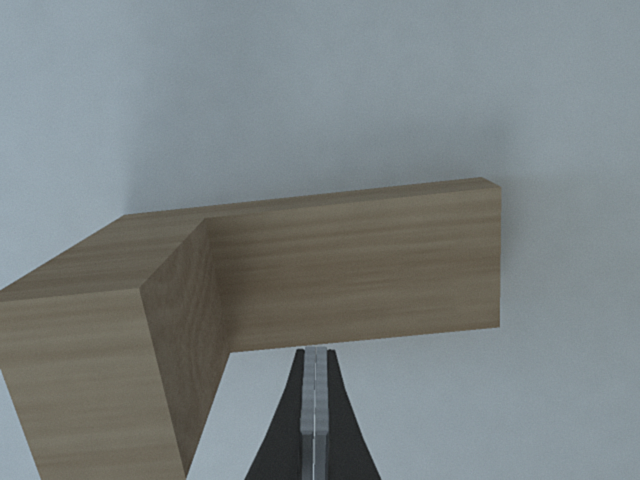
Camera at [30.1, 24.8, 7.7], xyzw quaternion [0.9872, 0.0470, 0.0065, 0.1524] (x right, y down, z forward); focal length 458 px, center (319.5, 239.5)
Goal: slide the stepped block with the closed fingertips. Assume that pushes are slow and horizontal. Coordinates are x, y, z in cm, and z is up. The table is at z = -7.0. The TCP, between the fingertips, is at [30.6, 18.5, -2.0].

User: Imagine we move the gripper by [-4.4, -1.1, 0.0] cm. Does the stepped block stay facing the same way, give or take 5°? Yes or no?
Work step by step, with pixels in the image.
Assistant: The push goes from [315, 368] to [136, 393].
In the image, it goes mostly left.
The center of mass is at [241, 295]. Projected to the push's height, it's at [223, 341].
The push's line passes below the center of mass.
Pushing left, below the center of mass, turns it clockwise.
Answer: No

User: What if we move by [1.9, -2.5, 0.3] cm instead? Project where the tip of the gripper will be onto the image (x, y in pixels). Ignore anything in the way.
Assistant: [381, 464]

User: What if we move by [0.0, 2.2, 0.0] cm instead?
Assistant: [324, 286]
